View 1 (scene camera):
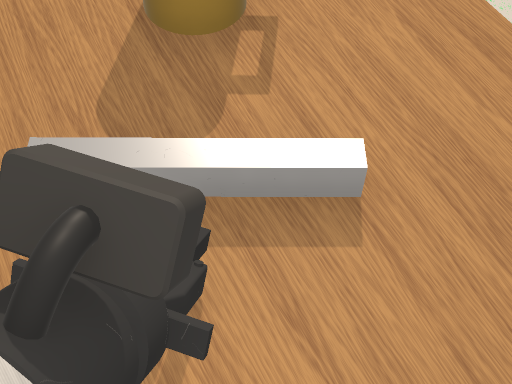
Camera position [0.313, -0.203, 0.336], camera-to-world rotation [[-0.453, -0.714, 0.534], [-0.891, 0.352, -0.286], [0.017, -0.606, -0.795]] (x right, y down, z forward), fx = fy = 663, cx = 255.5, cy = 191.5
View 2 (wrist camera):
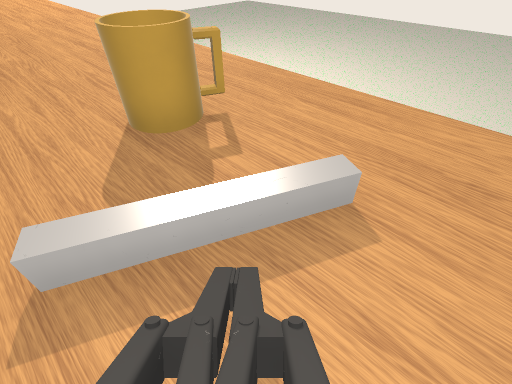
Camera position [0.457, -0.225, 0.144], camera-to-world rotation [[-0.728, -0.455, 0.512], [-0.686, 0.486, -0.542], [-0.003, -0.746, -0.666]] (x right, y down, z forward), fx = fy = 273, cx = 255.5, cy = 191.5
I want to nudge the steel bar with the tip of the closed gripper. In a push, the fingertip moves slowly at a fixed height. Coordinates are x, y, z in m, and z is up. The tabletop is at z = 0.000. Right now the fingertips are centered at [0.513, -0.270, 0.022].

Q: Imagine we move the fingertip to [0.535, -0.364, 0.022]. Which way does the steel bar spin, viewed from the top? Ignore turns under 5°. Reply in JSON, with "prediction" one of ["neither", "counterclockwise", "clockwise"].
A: {"prediction": "counterclockwise"}

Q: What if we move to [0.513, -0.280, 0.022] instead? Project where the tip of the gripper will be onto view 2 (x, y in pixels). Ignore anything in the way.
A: [251, 266]

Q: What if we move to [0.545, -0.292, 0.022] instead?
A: [226, 222]
